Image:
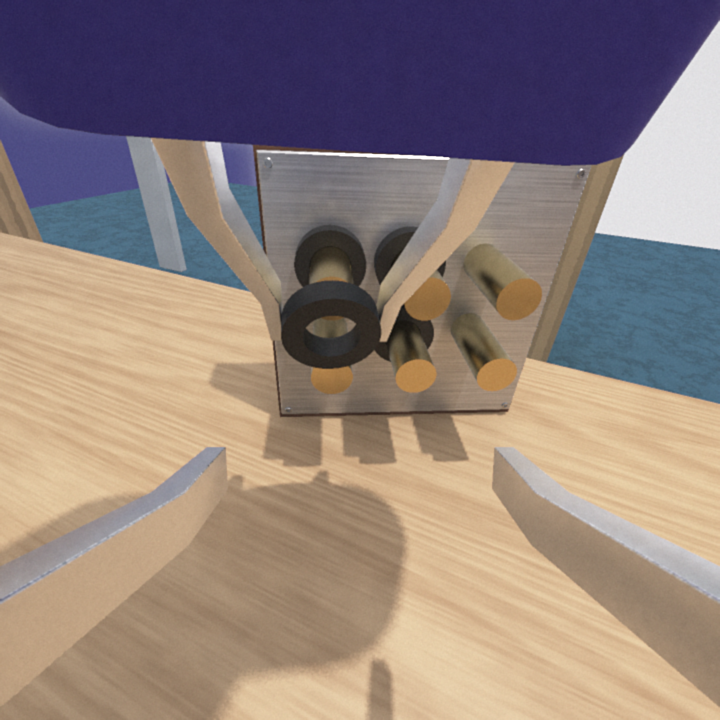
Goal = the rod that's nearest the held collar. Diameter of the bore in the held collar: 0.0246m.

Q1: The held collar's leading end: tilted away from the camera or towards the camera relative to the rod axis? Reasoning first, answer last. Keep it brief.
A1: If it were straight, the held collar would be seen about 28° from end-on
It's seen about 43° from end-on
Its back end leans 43 - 28 = 15° away from the camera, so its leading end points towards the camera
Final answer: Towards
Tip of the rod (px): (332, 299)
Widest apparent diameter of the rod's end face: 48 px
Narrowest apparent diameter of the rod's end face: 44 px
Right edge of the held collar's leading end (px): (377, 315)
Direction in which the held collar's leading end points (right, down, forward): [-0.11, -0.76, 0.64]
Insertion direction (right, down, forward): [-0.08, -0.56, 0.83]
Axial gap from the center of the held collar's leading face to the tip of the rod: 22.1 mm
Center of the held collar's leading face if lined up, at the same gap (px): (332, 320)
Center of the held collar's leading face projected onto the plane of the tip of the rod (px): (329, 297)
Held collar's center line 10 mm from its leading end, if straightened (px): (330, 329)
